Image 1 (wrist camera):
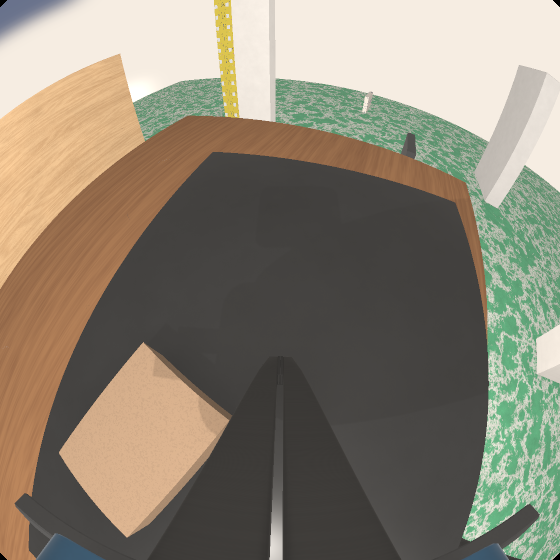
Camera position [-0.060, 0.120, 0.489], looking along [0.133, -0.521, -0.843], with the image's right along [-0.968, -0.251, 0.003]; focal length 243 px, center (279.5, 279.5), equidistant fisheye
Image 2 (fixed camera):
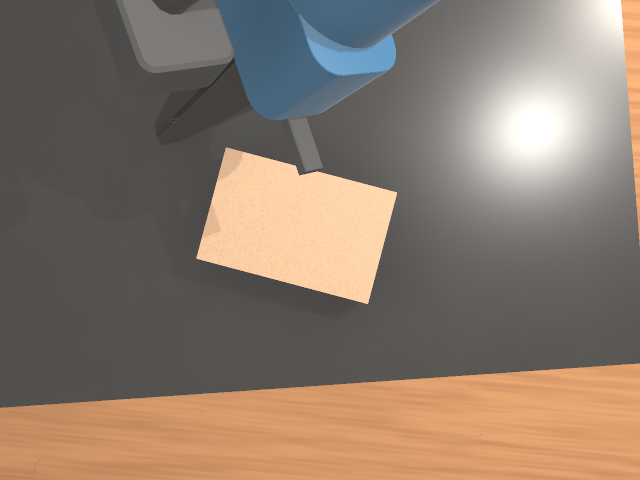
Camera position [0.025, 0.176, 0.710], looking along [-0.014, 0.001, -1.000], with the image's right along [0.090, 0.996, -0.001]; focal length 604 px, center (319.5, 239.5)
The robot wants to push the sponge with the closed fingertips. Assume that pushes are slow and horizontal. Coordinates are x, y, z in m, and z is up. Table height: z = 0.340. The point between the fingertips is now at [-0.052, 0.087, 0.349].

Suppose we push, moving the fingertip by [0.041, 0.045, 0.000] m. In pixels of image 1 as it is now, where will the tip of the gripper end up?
[191, 410]

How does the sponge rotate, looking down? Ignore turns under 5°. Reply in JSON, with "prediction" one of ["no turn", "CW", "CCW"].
{"prediction": "no turn"}
